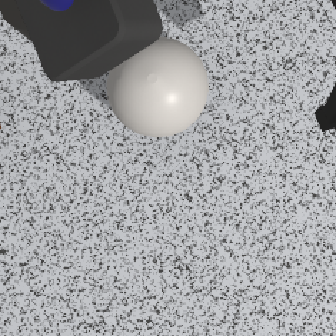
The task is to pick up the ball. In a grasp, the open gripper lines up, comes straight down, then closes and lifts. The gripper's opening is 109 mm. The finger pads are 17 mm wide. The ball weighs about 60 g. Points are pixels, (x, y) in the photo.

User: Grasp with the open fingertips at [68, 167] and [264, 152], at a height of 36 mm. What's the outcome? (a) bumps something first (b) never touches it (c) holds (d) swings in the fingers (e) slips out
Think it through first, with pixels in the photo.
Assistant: Way in: clear.
Between the pads: nothing. They close 6 mm to the side of it.
Answer: b
